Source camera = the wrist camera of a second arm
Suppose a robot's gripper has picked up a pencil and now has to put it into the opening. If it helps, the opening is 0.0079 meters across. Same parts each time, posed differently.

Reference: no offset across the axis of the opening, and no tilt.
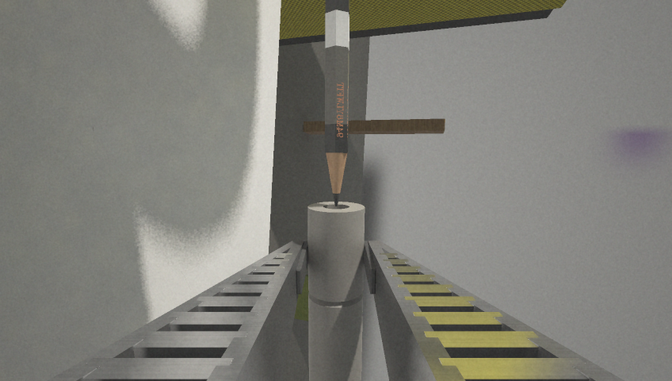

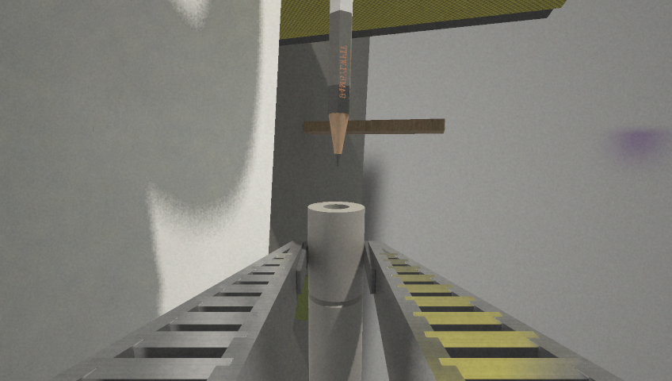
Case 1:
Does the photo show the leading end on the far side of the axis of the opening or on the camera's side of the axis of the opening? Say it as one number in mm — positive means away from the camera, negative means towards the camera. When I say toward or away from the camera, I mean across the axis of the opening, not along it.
4.4

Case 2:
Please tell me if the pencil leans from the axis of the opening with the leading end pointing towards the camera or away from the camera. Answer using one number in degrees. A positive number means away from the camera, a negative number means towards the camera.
-2.4

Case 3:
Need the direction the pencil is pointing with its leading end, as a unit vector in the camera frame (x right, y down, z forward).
[-0.02, 1.00, 0.09]

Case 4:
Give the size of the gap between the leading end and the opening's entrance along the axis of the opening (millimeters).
11.7

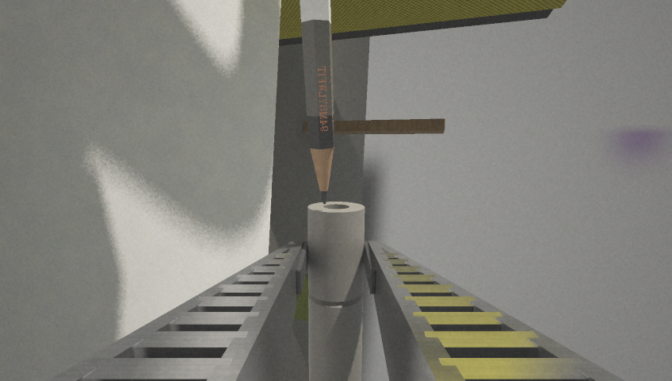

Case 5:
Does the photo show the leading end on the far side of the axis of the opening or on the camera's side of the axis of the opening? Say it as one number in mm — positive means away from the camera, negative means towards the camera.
-6.5

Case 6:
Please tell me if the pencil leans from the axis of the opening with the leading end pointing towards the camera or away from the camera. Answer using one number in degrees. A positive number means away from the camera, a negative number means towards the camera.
10.6

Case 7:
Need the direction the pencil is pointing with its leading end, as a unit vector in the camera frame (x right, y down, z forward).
[0.03, 0.95, 0.31]

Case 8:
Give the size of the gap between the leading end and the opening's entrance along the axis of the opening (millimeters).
2.0

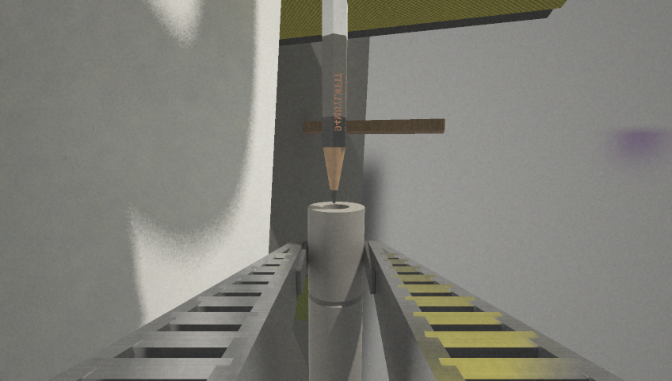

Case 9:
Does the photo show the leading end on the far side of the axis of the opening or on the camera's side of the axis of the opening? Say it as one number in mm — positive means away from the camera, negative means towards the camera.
-4.0

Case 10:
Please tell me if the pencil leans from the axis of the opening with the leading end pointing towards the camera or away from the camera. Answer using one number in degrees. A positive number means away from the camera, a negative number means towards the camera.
0.0

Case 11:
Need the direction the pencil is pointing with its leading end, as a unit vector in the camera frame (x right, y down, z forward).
[-0.01, 0.99, 0.14]

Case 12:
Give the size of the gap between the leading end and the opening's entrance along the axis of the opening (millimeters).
1.7

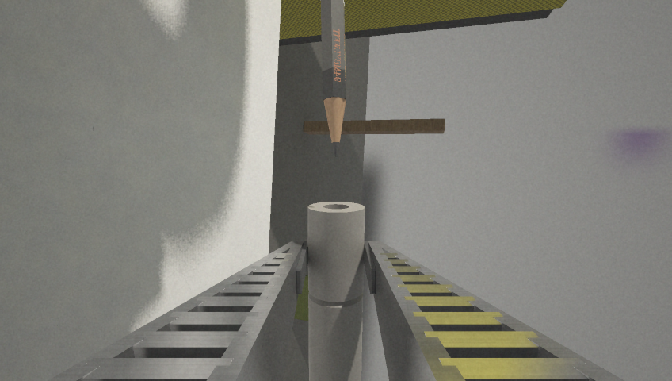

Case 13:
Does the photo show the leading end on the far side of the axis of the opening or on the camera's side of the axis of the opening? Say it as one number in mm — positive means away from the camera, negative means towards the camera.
-3.7

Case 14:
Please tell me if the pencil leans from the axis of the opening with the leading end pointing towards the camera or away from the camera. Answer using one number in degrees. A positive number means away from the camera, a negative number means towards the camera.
-10.4

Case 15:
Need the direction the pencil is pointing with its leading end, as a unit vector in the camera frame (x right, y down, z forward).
[0.02, 1.00, -0.05]

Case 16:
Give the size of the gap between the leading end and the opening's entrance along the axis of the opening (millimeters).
15.0

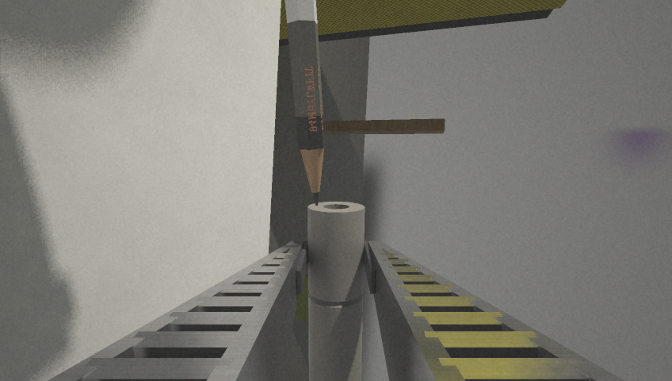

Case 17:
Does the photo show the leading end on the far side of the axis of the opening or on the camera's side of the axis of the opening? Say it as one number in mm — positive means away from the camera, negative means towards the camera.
-7.3

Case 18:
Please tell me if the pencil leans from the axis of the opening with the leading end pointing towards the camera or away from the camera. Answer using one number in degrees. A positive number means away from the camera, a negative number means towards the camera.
9.0

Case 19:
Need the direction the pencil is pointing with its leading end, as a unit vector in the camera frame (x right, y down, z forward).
[0.05, 0.96, 0.29]

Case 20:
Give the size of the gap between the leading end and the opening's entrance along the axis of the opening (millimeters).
1.8

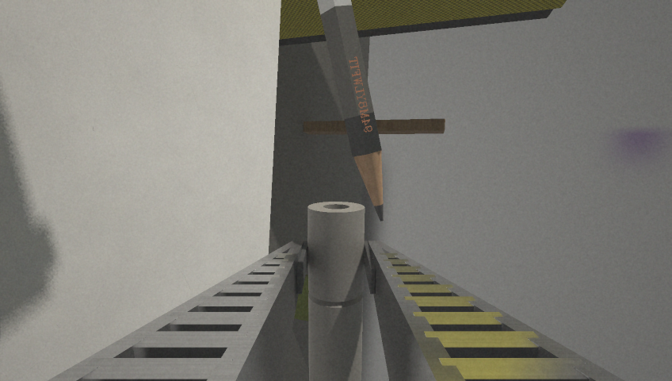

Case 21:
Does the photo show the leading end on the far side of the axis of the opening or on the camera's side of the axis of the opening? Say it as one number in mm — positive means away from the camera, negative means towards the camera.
-20.5

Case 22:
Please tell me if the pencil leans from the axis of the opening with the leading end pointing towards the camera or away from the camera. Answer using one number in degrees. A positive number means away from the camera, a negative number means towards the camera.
4.3

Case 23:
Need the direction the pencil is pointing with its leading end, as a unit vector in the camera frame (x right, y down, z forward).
[0.23, 0.95, 0.19]

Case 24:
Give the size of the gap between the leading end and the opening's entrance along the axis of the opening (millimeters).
0.9

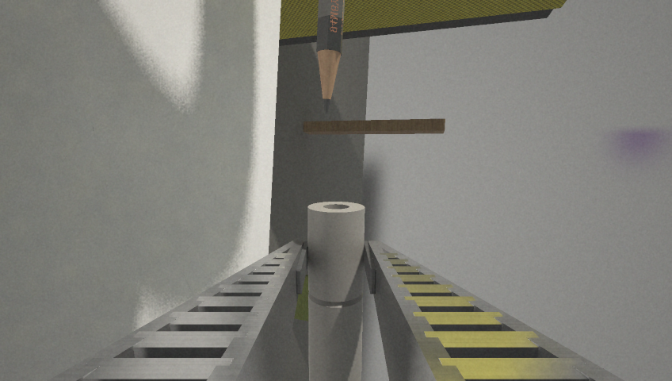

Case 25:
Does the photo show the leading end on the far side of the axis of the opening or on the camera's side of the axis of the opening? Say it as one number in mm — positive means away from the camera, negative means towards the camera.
-3.3

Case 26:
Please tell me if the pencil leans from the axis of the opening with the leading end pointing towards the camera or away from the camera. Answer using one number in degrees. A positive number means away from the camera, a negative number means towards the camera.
1.9

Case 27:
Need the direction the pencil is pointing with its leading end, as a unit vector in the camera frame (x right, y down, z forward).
[-0.06, 0.98, 0.17]

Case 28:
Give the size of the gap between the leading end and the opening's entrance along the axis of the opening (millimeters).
26.7
